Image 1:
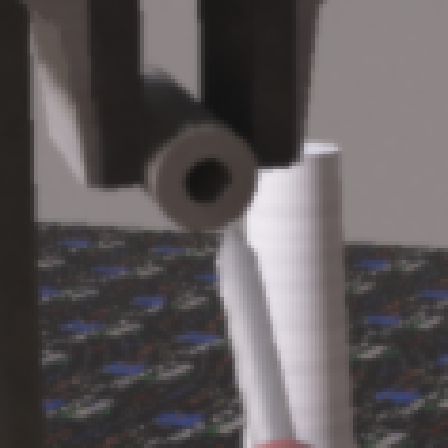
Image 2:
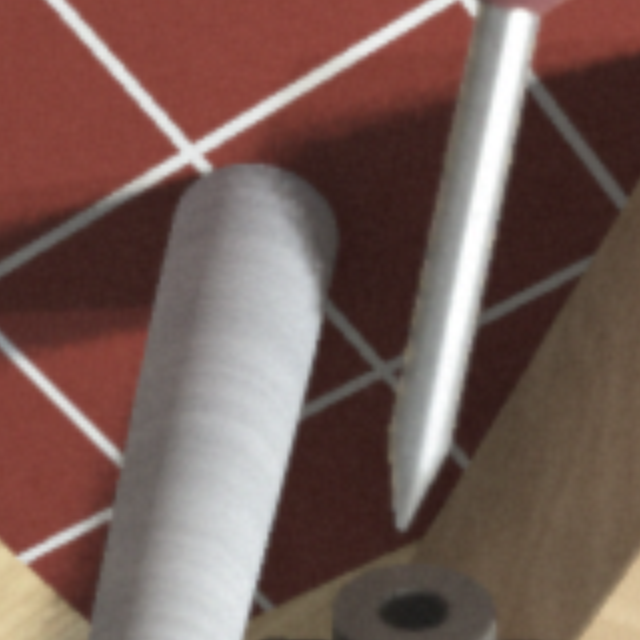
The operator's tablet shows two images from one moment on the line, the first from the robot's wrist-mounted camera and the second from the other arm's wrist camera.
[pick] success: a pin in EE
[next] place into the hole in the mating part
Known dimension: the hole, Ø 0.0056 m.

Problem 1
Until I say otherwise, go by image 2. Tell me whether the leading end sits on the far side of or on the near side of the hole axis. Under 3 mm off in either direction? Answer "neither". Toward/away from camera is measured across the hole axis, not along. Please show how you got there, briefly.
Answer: Image 2: leading end at [400, 527], hole at [413, 609]
Image 1: leading end at [230, 224], hole at [207, 181]
Let g be the gap along the axis, d the offset away from image 2's camera, and s the offset to the right in image 2
s ≈ -1.0 mm
In image 2 it looks 6.2 mm out along the axis: 0.82 g + 0.58 d = 6.2
In image 1 it looks -1.7 mm across the axis (right is positive): -0.63 d - 0.77 s = -1.7
Solving: g = 4.8 mm, d = 3.9 mm
Final answer: Far side
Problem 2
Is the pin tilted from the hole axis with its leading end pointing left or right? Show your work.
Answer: Leading end at [400, 527]
30 mm back along its center line: [481, 141]
If it were straight, that would be at [402, 162]
The difference has a component of 80.4 px right
At about 14.06 px/mm, that's 80.4 / 14.06 = 5.7 mm
Its back end leans asin(5.7 / 30) = 11° that way, so its leading end points left
Final answer: Left
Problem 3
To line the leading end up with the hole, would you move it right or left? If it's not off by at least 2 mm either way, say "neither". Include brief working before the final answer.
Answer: Leading end at [400, 527], hole at [413, 609]
Gap along the axis ≈ 4.8 mm
Pushed straight in, it lands at [400, 580]
Its miss has a component of 13.2 px left
Scale that way ≈ 13.08 px/mm
Offset = 13.2 / 13.08 = 1.0 mm
Final answer: neither
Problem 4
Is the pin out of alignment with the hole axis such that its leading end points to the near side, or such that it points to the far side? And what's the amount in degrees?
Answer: Near side, 16 deg
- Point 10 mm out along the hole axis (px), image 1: [234, 208]
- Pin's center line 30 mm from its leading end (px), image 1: [264, 394]
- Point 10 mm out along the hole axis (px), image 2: [414, 497]
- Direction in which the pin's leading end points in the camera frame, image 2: [-0.19, 0.96, 0.21]
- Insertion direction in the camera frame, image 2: [0.00, 0.88, 0.47]
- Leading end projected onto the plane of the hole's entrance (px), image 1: [217, 211]
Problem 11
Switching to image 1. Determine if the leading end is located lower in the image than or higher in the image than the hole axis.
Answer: Lower
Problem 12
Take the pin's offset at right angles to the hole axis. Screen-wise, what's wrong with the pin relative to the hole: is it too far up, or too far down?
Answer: It's too far down on the screen.
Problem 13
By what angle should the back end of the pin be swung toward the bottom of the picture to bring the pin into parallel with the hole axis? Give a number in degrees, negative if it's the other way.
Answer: -16
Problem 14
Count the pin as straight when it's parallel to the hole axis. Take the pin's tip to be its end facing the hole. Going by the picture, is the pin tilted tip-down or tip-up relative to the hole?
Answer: tip-up
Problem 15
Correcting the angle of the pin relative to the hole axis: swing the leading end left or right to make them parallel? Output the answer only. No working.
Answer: Left
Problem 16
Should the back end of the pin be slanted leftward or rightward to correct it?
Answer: It should be slanted rightward.
